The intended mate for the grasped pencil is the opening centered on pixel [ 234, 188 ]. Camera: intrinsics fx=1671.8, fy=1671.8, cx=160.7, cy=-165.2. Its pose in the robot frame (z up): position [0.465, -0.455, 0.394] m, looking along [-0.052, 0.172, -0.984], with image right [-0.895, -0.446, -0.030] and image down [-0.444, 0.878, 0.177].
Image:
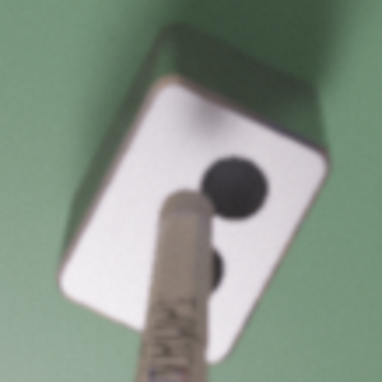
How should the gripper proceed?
Tilt the grasped pencil's tail end 5° further from the camera, pivoting on its leading end. Move the grasped pencil 7.2 mm to the right. Then slide it straight in.

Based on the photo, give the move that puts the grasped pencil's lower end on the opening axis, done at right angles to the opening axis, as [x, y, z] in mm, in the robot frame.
[-6.8, -2.6, 0.0]

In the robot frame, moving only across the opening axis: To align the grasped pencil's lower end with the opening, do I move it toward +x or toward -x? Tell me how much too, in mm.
-x, 6.8 mm

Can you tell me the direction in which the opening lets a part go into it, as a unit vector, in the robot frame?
[0.00, 0.00, -1.00]

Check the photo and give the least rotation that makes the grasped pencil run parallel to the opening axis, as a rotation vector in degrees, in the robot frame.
[-4, -3, 0]

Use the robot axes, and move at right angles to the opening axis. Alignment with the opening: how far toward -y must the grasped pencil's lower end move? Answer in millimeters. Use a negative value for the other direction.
+2.6

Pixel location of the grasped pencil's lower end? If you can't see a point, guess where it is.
(186, 213)

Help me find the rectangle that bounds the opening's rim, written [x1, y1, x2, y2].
[198, 155, 269, 222]

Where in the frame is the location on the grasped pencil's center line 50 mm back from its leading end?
(174, 345)

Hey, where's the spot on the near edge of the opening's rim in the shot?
(234, 154)

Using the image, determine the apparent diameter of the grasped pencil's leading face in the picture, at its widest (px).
43 px

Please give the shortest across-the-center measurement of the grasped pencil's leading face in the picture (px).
41 px

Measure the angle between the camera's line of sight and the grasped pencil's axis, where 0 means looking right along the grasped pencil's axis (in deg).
18°

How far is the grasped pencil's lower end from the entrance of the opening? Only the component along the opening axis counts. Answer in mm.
11.3 mm

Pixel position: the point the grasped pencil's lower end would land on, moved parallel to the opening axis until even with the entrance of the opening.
(187, 184)
